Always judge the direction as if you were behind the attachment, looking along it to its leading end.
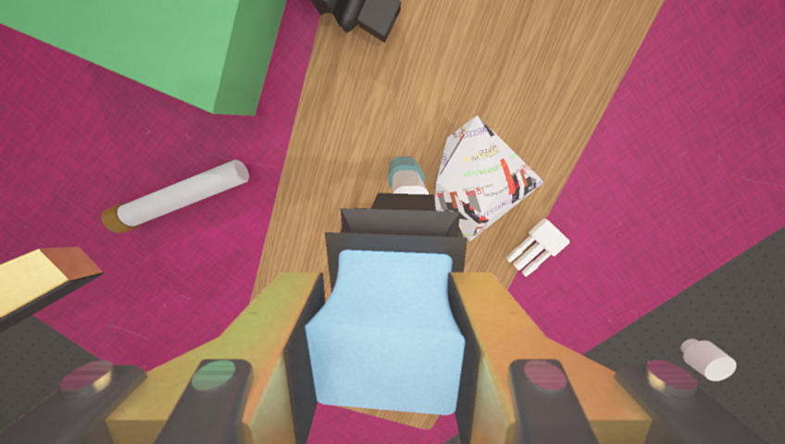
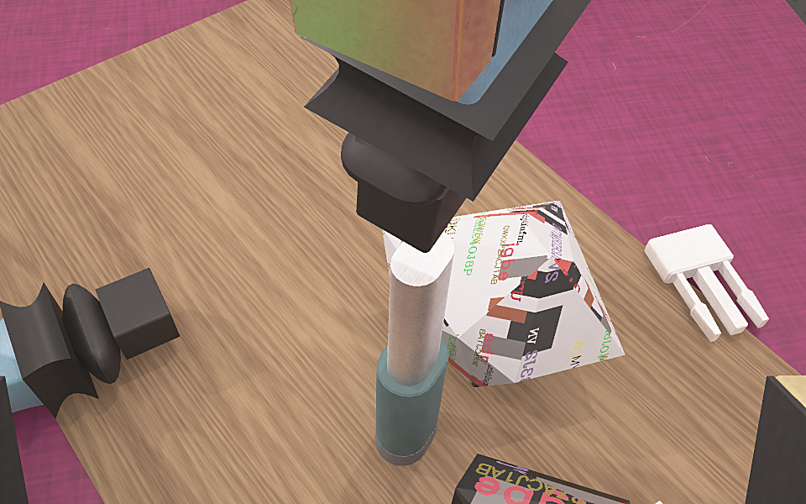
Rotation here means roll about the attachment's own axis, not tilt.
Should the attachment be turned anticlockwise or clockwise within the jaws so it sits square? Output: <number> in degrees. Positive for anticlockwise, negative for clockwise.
-0.3
